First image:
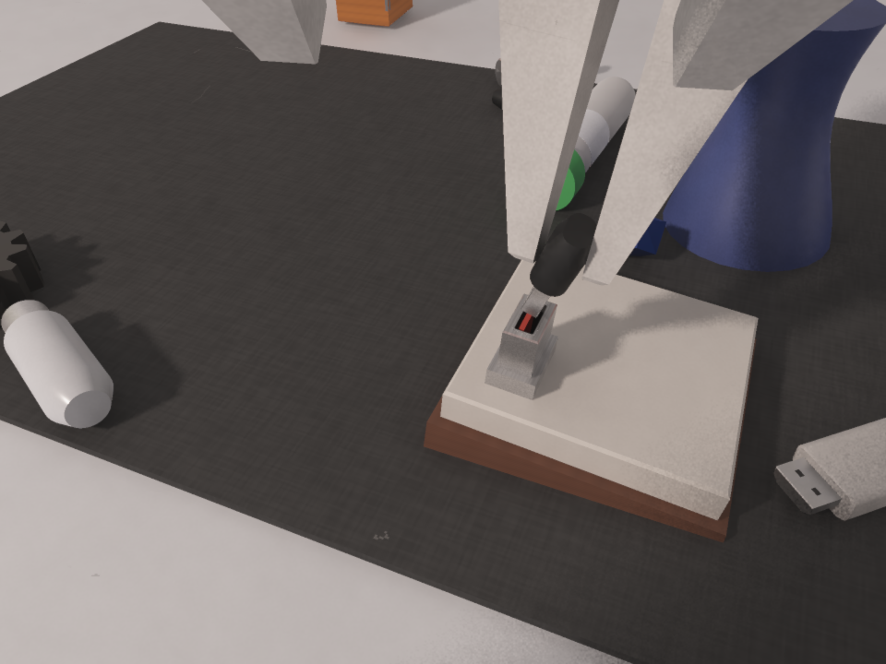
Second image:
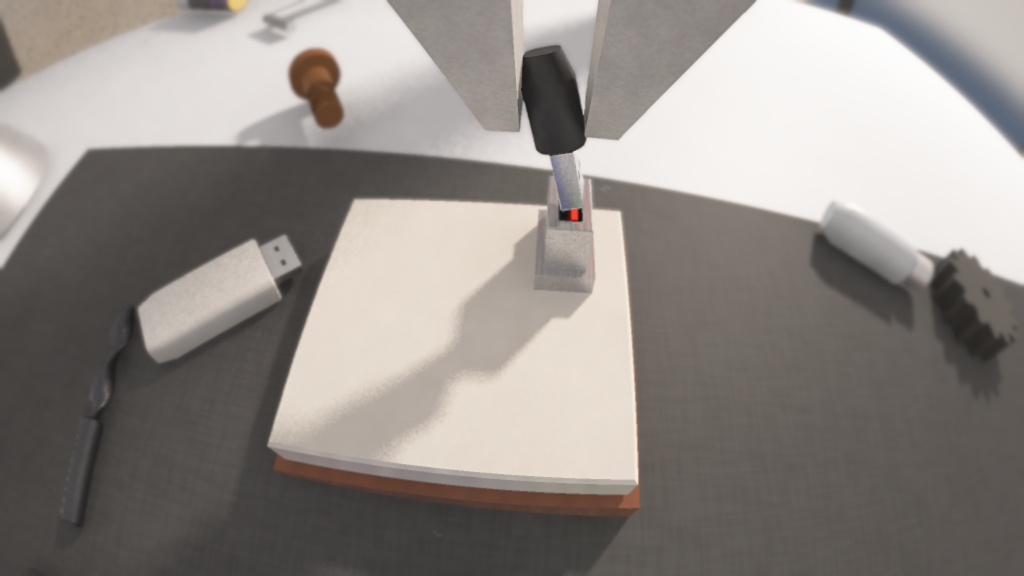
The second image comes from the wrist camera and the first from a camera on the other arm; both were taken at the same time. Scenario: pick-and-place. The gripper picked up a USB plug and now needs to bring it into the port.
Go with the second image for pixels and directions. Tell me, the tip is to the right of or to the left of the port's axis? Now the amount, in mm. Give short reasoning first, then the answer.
Tip at (572, 195), port at (570, 201)
Gap along the axis ≈ 4.4 mm
Pushed straight in, it lands at (570, 211)
Its miss has a component of 1.7 px to the right
Scale that way ≈ 4.7 px/mm
Offset = 1.7 / 4.7 = 0.4 mm
Final answer: right, 0.4 mm

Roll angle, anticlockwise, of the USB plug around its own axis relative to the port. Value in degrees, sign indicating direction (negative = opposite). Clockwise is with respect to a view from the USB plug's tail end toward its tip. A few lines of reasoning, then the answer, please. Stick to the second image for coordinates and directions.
Across its tip, its midline runs from (562, 197) to (583, 194)
Matched to the port, that would run from (562, 197) to (583, 193)
So it's rolled about 1° clockwise
Final answer: -1

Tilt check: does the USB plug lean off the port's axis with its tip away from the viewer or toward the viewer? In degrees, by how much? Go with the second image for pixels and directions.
toward, 13°

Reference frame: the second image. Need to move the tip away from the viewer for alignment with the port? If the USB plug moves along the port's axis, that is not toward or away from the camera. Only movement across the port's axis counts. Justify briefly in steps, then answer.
The second image: tip at (572, 195), port at (570, 201)
The first image: tip at (536, 297), port at (530, 316)
Let g be the gap along the axis, d the offset away from the second image's camera, and s the offset to the right in the second image
s ≈ 0.4 mm
In the second image it looks 1.2 mm out along the axis: 0.74 g + 0.67 d = 1.2
In the first image it looks 5.4 mm out along the axis: 0.76 g - 0.63 d + 0.18 s = 5.4
Solving: g = 4.4 mm, d = -3.1 mm
Final answer: yes

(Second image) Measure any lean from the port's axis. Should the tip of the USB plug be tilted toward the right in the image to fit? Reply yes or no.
no

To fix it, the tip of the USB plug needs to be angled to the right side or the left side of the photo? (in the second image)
It needs to be angled to the left side.

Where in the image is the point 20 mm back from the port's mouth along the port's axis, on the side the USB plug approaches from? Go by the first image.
(543, 255)

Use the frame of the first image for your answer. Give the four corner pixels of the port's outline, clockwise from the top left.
(529, 299), (547, 305), (532, 335), (513, 328)

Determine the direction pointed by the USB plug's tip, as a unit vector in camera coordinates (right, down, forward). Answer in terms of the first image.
[-0.20, 0.45, 0.87]

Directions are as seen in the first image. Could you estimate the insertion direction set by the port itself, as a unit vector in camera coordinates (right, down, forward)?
[-0.07, 0.73, 0.68]

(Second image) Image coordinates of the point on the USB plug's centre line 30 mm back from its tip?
(542, 51)

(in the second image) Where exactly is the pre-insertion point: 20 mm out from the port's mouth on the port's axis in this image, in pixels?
(579, 123)

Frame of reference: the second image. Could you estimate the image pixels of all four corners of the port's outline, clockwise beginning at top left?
(558, 181), (581, 183), (583, 222), (558, 220)

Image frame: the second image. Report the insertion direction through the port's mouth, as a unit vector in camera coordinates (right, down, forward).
[-0.01, 0.59, 0.81]

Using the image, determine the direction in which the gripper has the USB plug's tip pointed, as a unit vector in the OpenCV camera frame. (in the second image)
[0.23, 0.76, 0.60]

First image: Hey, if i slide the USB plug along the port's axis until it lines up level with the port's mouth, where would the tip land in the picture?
(534, 309)
